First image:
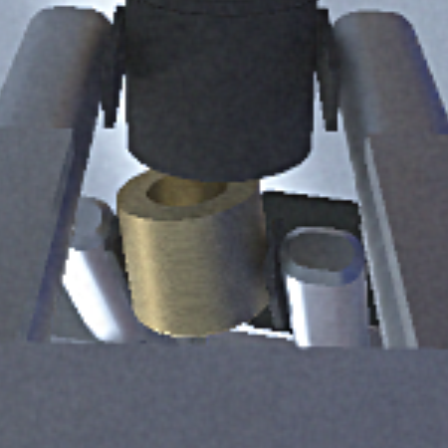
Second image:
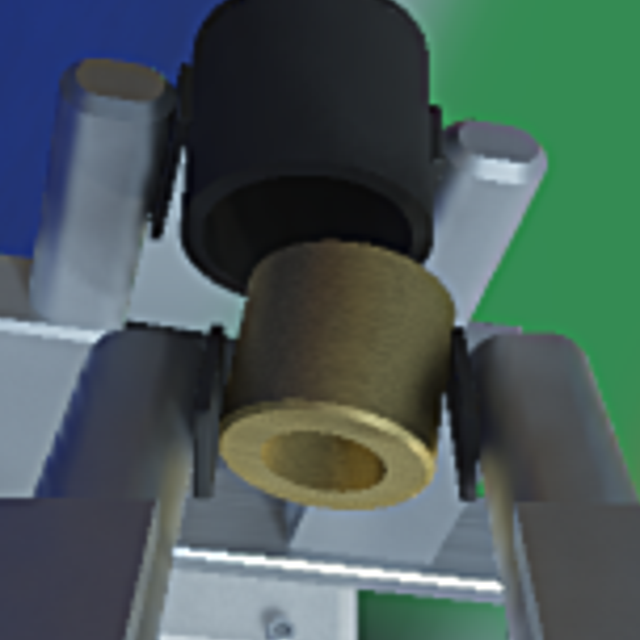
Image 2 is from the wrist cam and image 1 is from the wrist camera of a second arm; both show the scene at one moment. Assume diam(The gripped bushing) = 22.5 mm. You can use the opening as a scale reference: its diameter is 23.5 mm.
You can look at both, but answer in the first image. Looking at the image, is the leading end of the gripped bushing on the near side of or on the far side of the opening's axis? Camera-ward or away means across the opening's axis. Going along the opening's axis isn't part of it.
far side
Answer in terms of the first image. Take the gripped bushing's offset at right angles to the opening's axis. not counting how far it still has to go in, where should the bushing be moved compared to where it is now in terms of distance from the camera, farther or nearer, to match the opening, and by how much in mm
nearer, 1.6 mm
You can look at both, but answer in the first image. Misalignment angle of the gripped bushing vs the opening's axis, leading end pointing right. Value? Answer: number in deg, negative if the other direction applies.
-8
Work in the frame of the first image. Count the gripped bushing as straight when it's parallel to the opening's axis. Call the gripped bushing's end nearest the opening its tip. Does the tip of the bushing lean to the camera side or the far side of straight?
It leans to the far side, by 2°.
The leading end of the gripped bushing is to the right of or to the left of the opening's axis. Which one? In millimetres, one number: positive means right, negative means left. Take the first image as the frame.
-4.8
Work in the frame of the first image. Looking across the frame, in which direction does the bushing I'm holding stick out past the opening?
To the left.
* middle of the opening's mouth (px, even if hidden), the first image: (219, 141)
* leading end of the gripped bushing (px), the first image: (187, 187)
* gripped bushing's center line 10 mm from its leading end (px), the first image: (196, 245)
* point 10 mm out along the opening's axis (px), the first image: (218, 200)
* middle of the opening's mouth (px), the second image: (306, 239)
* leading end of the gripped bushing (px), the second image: (352, 302)
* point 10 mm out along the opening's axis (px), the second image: (305, 314)
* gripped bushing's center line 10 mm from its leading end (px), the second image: (337, 381)
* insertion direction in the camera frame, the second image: [0.01, -0.84, 0.55]
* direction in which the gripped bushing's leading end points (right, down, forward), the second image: [0.16, -0.83, 0.54]
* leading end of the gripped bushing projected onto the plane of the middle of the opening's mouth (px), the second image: (352, 237)
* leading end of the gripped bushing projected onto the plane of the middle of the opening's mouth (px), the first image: (188, 136)
